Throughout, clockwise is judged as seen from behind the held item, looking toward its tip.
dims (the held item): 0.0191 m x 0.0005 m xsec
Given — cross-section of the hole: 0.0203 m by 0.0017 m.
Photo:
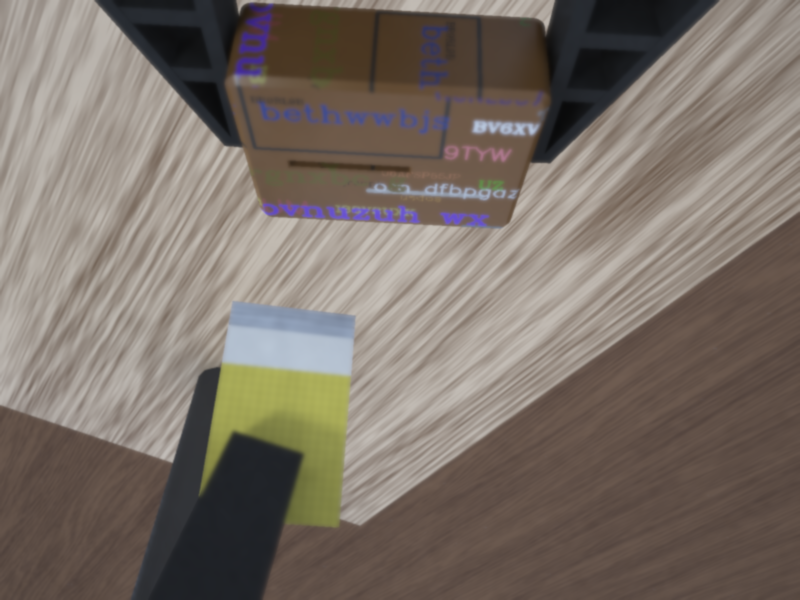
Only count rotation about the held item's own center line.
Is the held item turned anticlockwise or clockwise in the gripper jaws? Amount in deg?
1.6° anticlockwise

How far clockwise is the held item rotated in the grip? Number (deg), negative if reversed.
-1.6
